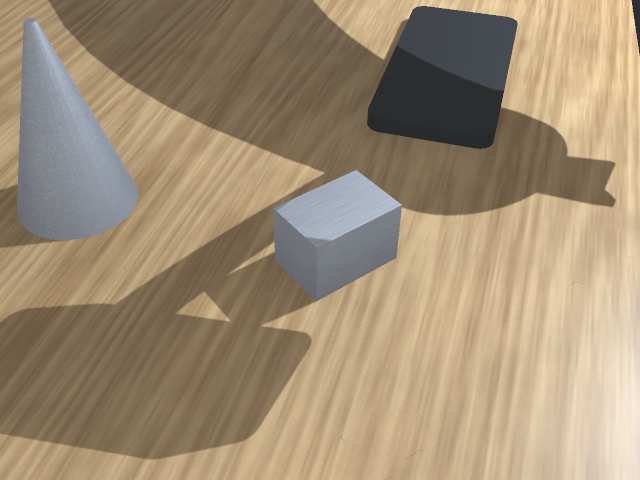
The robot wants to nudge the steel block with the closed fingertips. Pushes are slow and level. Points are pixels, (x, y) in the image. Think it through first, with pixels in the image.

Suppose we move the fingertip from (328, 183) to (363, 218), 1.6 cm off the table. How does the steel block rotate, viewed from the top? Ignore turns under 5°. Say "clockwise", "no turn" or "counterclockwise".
Center of mass: (336, 233)
Looking along the push, its line passes 1.7 cm left of the center of mass.
Pushing on the left turns it clockwise.
Answer: clockwise
